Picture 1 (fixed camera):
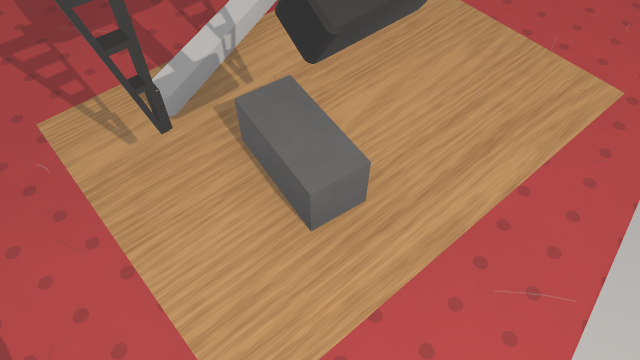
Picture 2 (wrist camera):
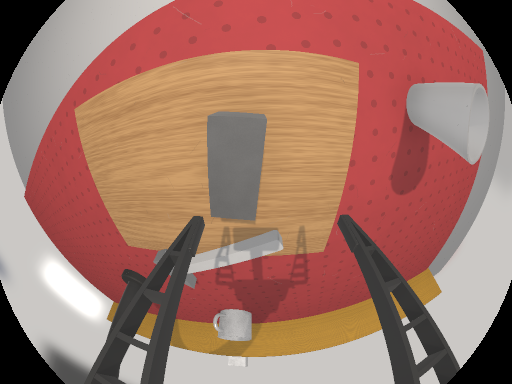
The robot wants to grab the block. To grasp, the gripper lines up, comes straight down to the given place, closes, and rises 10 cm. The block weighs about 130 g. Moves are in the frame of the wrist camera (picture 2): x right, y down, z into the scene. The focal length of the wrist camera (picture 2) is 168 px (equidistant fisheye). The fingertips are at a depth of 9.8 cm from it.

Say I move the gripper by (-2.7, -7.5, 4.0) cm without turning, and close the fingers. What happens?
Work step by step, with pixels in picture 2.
Open fingertips: (191, 128) and (285, 125)
Their height above the table: 0.7 cm
Way in: clear.
The fingers overlap it by 3.1 cm from their tips.
Width at the pads: 4.1 cm
Once gripped, the pads press on it head-on.
Weight: about 130 g
Center of mass: (236, 165), 3.3 cm horizontally from the middle of where it's gripped
The pads can hold that.
Answer: It's held firmly, and lifts cleanly.
